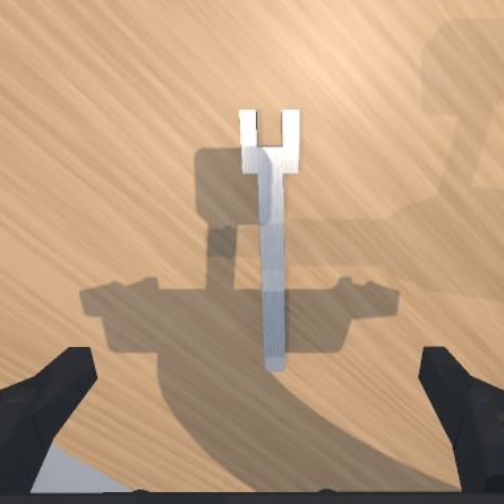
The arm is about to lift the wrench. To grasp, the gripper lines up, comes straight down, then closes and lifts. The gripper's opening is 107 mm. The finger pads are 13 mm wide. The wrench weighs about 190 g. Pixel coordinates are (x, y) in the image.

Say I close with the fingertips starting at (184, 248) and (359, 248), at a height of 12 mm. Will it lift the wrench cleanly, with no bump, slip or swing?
No
